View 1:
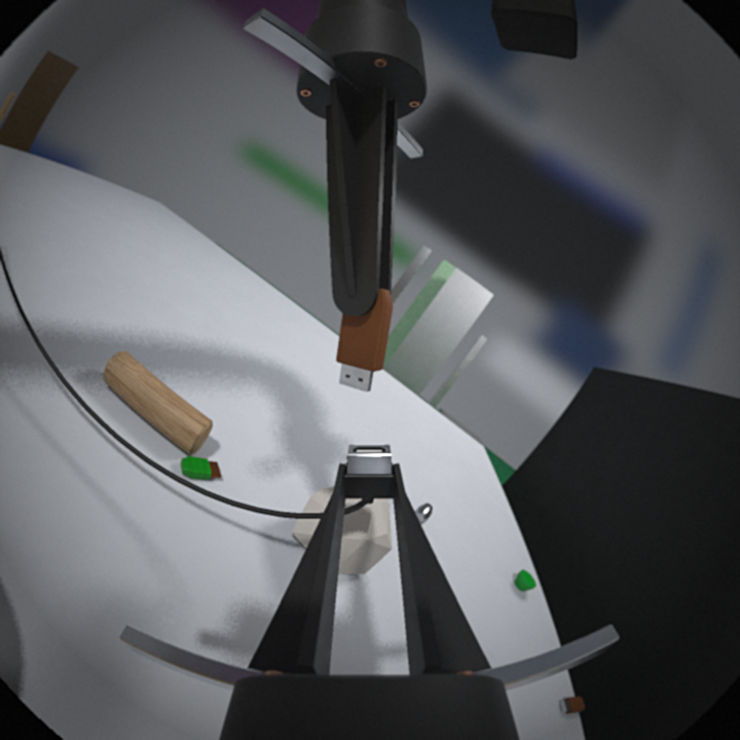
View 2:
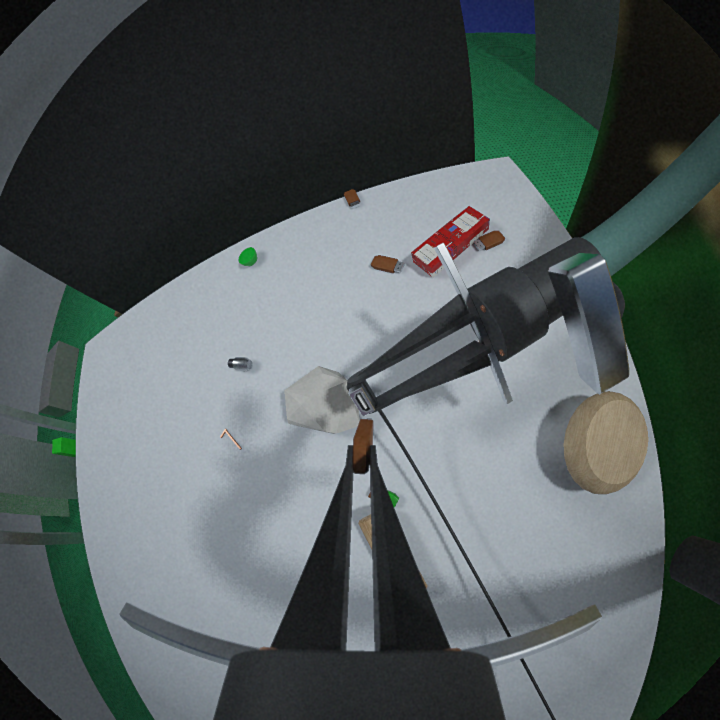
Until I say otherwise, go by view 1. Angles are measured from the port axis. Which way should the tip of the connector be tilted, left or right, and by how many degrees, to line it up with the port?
Right, 9.0 degrees
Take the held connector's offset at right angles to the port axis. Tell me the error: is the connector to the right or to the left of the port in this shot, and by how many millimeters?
To the left, 5.7 millimeters
